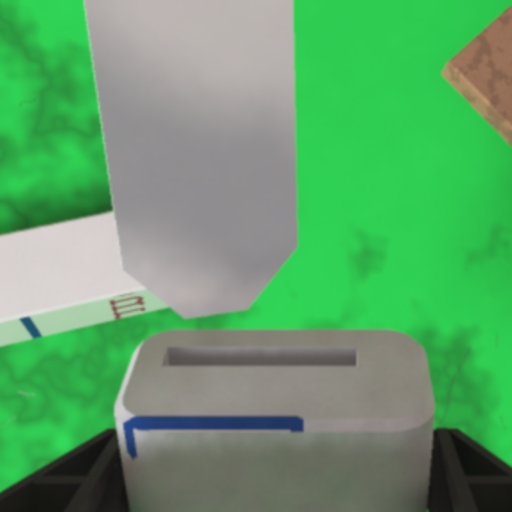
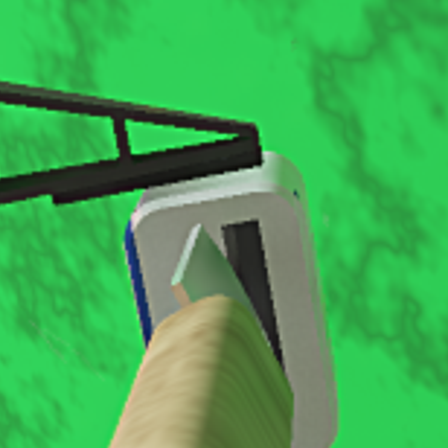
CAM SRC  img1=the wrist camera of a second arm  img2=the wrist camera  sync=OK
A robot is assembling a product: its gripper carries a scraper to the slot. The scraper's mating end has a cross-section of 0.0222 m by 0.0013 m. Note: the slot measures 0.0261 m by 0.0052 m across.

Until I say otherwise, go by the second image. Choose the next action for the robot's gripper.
Roll the scraper 18.2° clockwise, as seen from its rear end. Move the scraper 2.0 mm right and 5.2 mm toward the bottom of the picture. Then slide it straight in.
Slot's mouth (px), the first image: (260, 356)
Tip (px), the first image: (215, 313)
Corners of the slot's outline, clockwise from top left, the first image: (167, 347), (356, 347), (357, 366), (161, 366)
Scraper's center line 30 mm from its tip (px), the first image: (196, 70)
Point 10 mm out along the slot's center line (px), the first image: (257, 288)
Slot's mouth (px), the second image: (256, 315)
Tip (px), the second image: (240, 288)
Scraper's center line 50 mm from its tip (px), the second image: (219, 386)
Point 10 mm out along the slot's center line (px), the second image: (254, 331)
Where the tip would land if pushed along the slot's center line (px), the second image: (241, 277)
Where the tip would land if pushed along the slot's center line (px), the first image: (219, 360)
